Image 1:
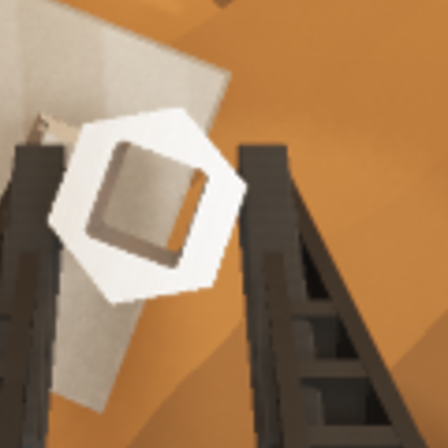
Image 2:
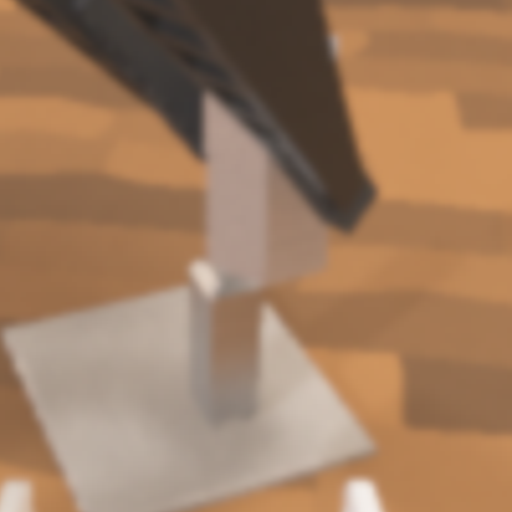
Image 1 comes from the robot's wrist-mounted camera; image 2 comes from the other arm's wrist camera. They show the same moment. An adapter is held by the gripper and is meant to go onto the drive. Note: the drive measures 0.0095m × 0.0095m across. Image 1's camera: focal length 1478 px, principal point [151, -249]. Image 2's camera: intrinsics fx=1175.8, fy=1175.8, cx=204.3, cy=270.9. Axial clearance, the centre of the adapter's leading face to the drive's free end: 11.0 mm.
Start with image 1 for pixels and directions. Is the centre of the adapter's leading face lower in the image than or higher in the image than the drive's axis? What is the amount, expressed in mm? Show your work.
Leading end at [154, 197], drive at [57, 161]
Gap along the axis ≈ 11.0 mm
Pushed straight on, it lands at [153, 194]
Its miss has a component of 32.9 px down in the image
Scale that way ≈ 8.23 px/mm
Offset = 32.9 / 8.23 = 4.0 mm
Answer: lower, 4.0 mm

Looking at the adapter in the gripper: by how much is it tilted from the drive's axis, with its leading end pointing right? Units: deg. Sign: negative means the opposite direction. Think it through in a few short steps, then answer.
Leading end at [154, 197]
30 mm back along its center line: [147, 203]
If it were straight, that would be at [158, 206]
The difference has a component of 11.3 px left
At about 10.07 px/mm, that's 11.3 / 10.07 = 1.1 mm
Its tail end leans asin(1.1 / 30) = 2° that way, so its leading end points right
Answer: 2
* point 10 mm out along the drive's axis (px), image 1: [52, 162]
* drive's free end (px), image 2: [226, 266]
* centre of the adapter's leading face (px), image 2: [268, 250]
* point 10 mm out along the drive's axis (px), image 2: [228, 214]
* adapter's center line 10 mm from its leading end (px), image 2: [269, 191]
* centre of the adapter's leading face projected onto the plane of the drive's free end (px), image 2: [265, 310]

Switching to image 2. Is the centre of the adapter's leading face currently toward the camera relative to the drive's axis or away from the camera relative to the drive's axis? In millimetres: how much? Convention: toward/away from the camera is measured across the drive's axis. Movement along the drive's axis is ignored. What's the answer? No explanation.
toward, 11.2 mm
